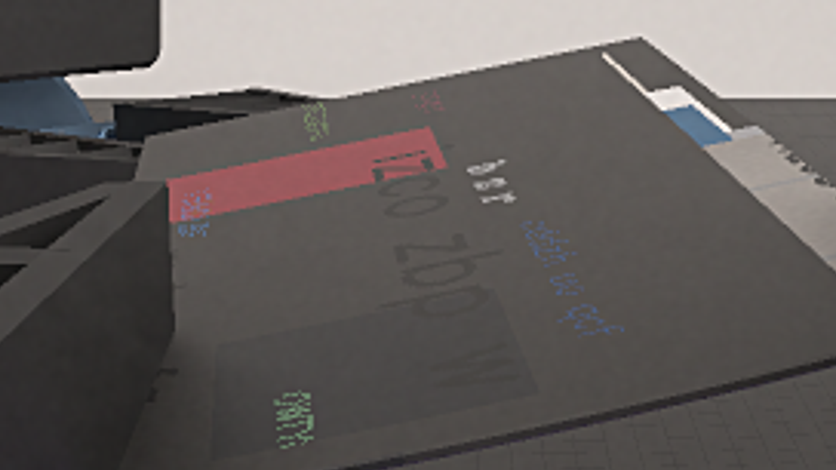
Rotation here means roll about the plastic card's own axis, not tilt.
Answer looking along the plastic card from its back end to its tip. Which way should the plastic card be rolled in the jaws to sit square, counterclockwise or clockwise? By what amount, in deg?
clockwise, 10°
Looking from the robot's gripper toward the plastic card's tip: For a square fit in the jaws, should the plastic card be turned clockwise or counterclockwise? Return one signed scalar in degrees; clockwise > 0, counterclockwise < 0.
+10
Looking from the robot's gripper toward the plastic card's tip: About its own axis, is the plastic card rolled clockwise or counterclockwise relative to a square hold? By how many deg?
counterclockwise, 10°
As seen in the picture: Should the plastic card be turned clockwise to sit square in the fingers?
yes
